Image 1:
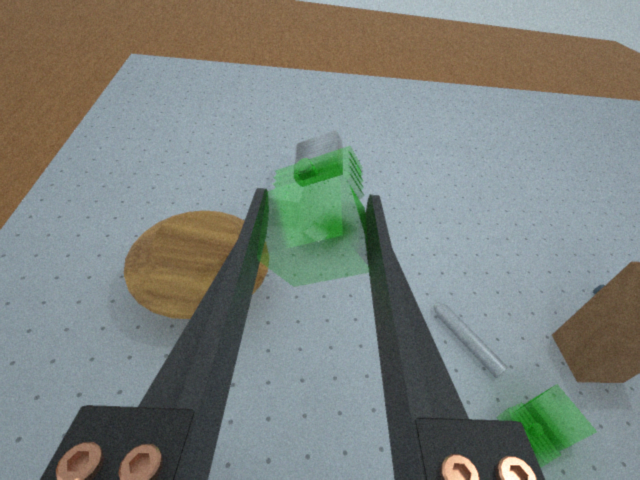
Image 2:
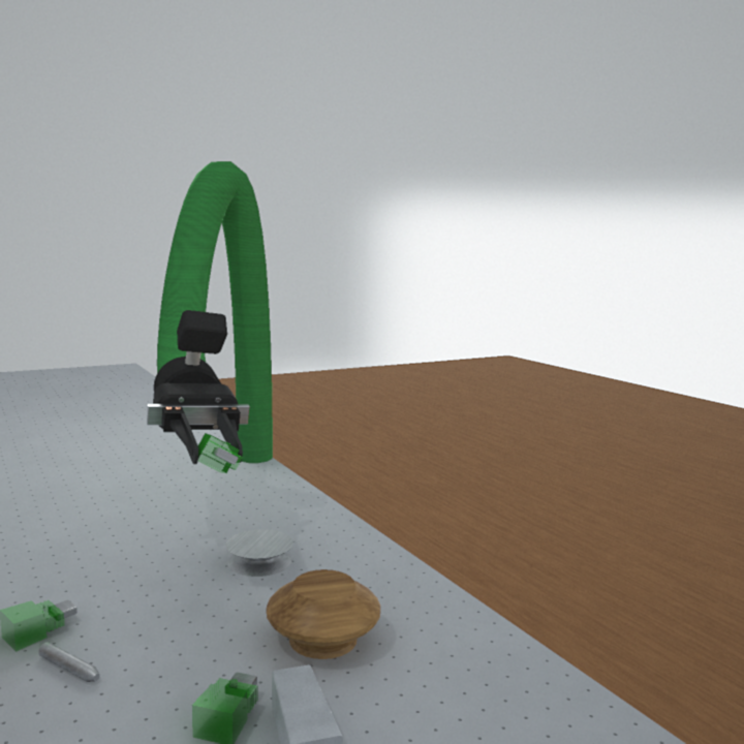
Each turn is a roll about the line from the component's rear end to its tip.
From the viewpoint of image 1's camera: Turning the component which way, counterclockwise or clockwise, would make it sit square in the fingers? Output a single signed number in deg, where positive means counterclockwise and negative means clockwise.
-28.5
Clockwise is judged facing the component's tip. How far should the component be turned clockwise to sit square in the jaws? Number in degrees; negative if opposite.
-28.5
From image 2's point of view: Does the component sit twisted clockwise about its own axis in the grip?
yes
